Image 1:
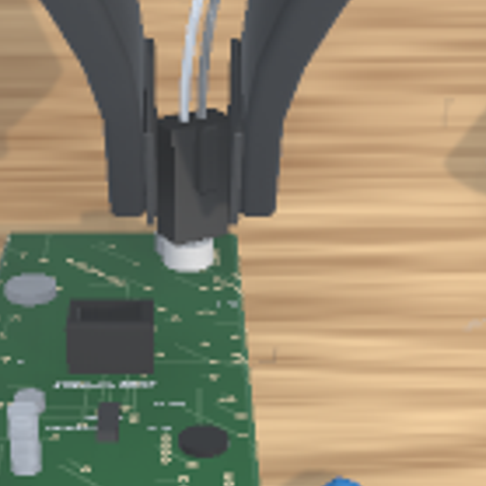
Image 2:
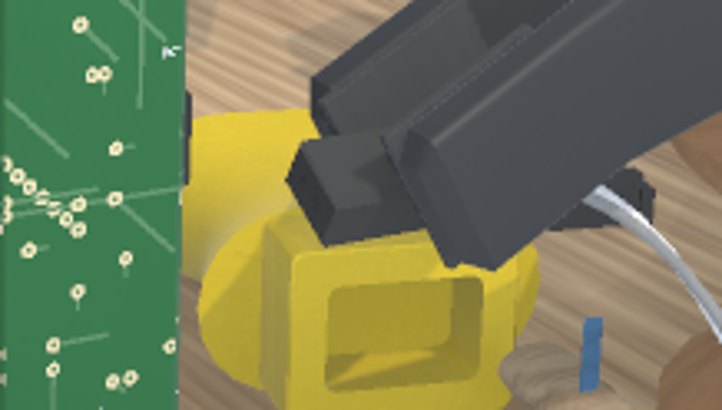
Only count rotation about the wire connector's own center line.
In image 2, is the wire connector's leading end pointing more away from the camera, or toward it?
toward

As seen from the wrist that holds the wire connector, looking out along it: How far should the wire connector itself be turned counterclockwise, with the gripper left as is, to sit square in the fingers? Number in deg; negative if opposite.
-30

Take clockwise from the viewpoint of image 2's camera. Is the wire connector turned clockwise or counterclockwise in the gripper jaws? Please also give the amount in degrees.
clockwise, 30°

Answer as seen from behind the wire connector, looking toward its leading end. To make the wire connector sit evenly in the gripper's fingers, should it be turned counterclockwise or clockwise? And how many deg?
clockwise, 30°

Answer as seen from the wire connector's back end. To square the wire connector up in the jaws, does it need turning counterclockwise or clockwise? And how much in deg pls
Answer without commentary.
clockwise, 30°
